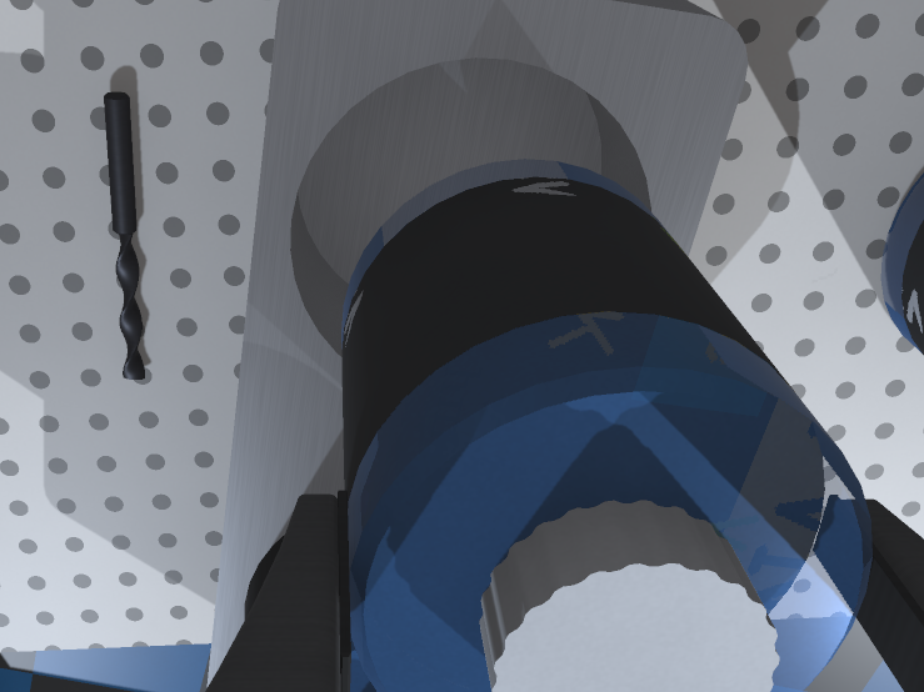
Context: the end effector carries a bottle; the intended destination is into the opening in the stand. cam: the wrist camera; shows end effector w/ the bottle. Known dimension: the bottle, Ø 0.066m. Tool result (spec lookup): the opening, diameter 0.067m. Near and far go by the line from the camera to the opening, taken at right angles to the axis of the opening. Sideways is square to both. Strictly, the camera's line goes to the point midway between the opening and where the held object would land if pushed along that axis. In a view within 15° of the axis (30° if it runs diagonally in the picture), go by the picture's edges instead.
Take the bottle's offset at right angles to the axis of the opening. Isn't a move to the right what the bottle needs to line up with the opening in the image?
No
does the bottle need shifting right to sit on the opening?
no
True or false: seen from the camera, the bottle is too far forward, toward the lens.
False
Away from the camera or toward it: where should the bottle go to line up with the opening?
Toward it
